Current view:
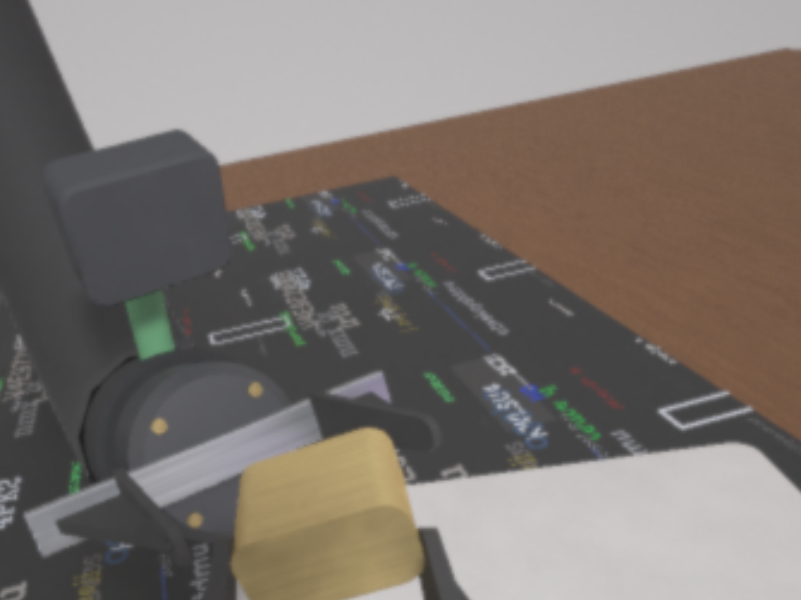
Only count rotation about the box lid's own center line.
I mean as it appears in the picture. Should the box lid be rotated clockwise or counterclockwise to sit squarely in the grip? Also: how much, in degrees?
Clockwise, 18°
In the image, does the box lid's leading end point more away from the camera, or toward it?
Away
